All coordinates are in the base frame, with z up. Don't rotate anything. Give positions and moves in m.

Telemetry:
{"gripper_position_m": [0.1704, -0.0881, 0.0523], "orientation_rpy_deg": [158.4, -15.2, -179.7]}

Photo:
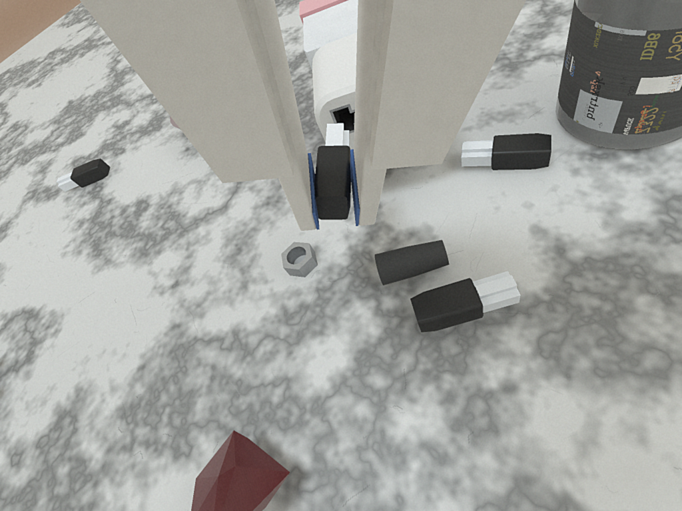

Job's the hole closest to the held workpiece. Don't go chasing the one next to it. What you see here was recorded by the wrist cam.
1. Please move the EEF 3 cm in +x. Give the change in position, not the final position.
[0.0300, 0.0000, 0.0000]
